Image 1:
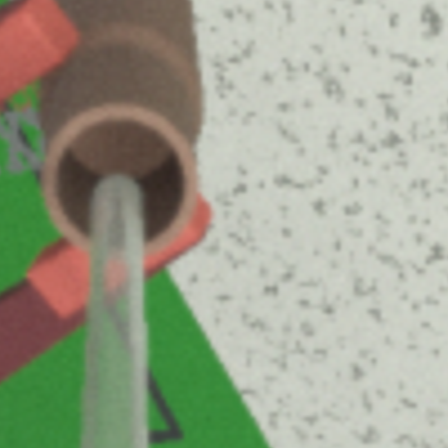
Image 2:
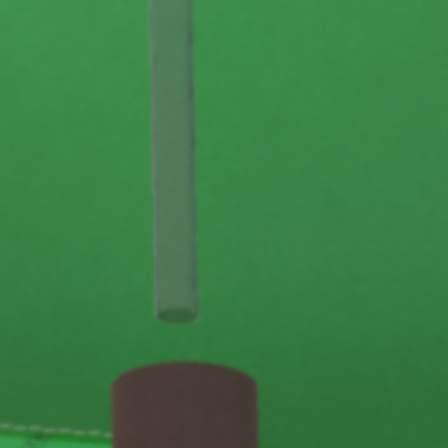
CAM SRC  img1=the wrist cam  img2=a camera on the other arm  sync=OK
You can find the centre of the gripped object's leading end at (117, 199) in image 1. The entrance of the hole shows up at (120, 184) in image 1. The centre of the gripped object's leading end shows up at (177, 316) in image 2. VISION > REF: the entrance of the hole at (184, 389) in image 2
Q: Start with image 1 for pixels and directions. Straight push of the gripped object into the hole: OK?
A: Yes. It's lined up and straight, so push it straight in.
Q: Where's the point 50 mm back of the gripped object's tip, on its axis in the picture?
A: (115, 346)
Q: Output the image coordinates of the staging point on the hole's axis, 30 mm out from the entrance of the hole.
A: (120, 262)
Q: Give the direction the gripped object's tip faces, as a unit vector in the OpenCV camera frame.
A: [-0.07, -0.49, 0.87]
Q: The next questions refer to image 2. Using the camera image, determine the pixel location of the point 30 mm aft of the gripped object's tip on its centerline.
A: (172, 78)
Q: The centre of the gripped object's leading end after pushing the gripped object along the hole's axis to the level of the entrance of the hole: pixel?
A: (178, 389)
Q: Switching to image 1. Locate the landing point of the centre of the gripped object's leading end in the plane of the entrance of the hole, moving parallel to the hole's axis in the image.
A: (117, 178)
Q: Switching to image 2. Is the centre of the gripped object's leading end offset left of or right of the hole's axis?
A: Left
